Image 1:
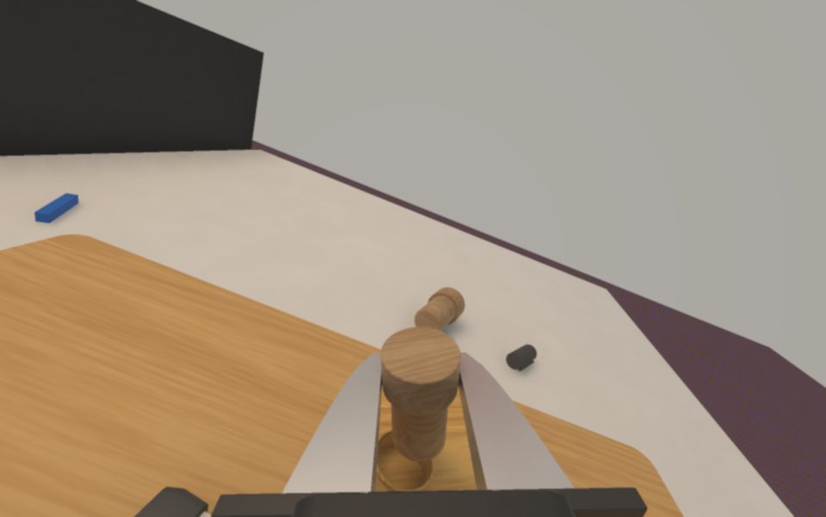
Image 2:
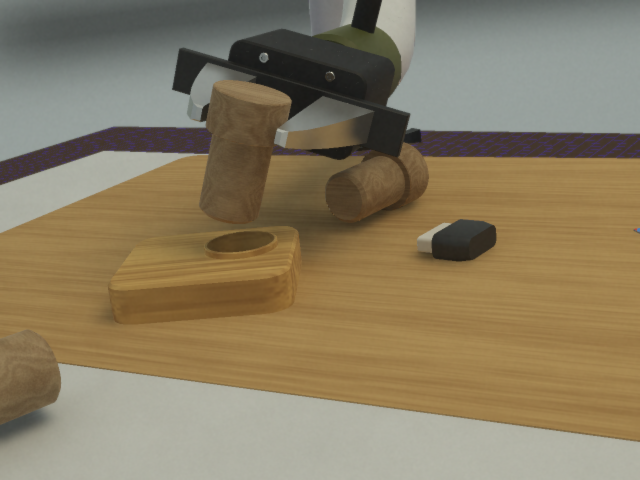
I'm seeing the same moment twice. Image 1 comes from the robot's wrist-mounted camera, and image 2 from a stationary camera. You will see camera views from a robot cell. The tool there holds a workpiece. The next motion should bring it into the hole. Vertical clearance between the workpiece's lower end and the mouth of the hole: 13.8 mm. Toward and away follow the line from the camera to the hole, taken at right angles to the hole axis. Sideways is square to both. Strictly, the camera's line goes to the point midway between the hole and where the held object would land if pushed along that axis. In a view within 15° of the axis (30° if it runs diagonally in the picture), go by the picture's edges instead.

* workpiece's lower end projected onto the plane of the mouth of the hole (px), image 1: (410, 454)
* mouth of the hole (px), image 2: (240, 241)
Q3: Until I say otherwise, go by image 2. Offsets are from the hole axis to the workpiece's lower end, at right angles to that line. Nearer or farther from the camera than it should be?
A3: nearer
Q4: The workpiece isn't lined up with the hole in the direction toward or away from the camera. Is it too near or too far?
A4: Too near
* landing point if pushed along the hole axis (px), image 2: (232, 243)
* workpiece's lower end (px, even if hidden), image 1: (418, 437)
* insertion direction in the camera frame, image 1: [-0.32, 0.86, 0.39]
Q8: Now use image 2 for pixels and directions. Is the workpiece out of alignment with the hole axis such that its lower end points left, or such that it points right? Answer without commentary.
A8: left
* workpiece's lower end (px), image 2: (228, 213)
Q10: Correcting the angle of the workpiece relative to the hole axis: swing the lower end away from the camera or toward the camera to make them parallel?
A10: toward
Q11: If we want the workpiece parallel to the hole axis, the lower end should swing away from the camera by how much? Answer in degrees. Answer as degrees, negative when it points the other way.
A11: -6
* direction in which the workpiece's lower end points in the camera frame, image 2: [-0.22, 0.91, 0.35]
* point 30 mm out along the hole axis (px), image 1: (424, 418)
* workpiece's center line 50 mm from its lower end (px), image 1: (420, 363)
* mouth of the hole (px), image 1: (404, 457)
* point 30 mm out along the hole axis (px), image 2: (232, 177)
